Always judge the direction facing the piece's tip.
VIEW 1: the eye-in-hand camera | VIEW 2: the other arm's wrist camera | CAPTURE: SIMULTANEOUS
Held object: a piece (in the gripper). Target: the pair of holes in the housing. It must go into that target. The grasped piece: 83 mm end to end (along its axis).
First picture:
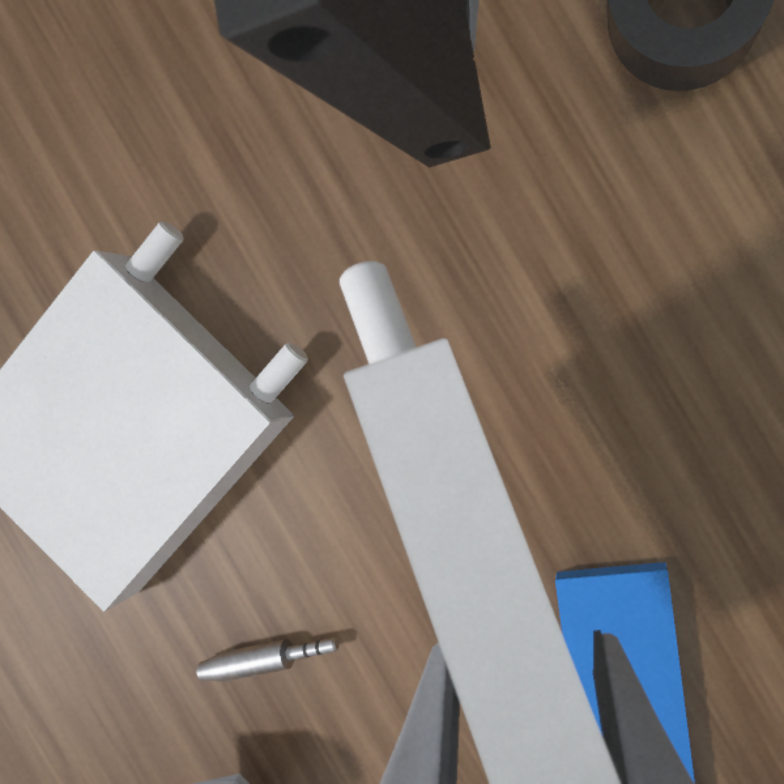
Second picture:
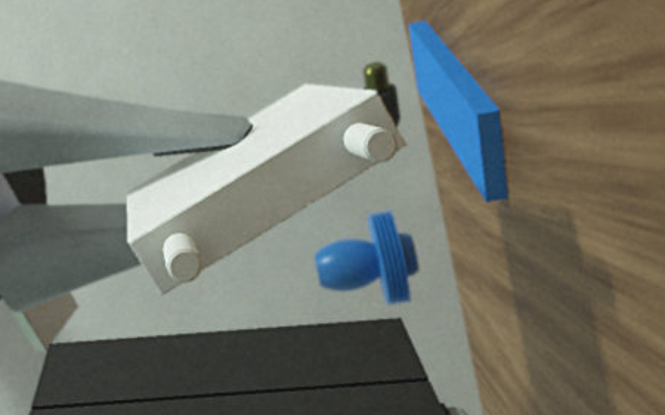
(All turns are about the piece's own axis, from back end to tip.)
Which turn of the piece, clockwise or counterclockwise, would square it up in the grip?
clockwise
